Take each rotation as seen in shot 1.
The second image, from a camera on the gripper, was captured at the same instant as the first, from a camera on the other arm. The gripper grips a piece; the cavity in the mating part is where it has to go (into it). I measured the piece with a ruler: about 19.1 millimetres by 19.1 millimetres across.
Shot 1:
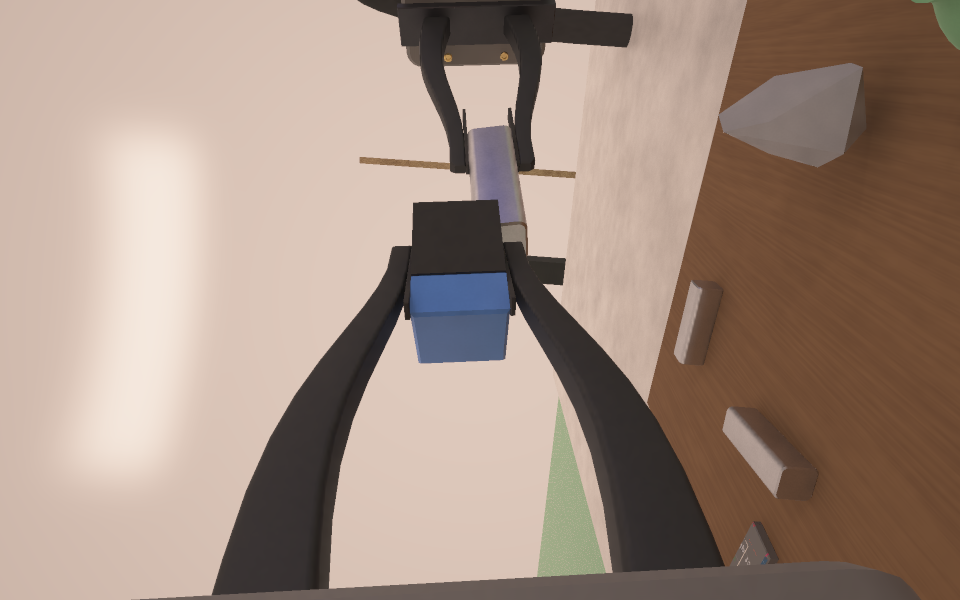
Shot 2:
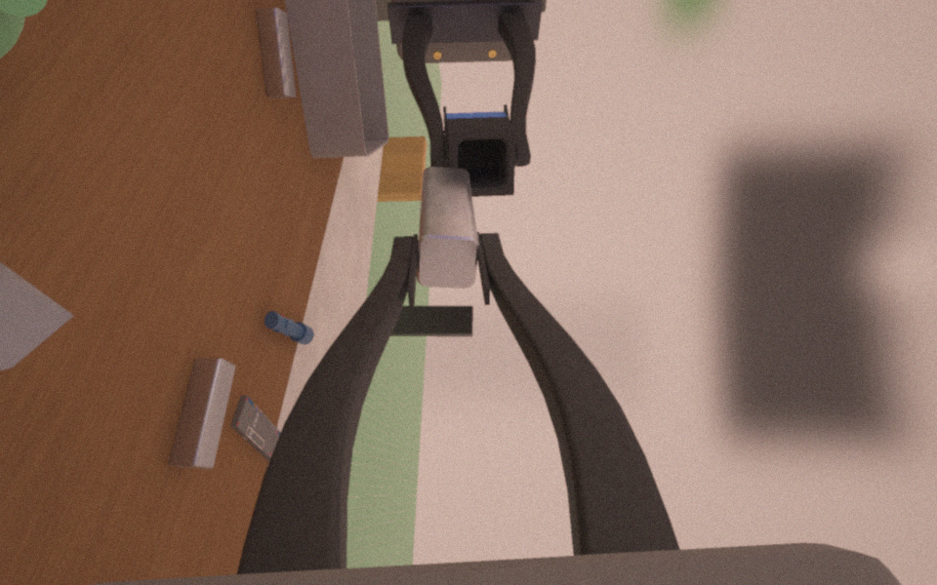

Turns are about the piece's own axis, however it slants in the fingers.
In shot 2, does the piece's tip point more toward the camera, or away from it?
Away
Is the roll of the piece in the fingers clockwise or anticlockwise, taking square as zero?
Anticlockwise
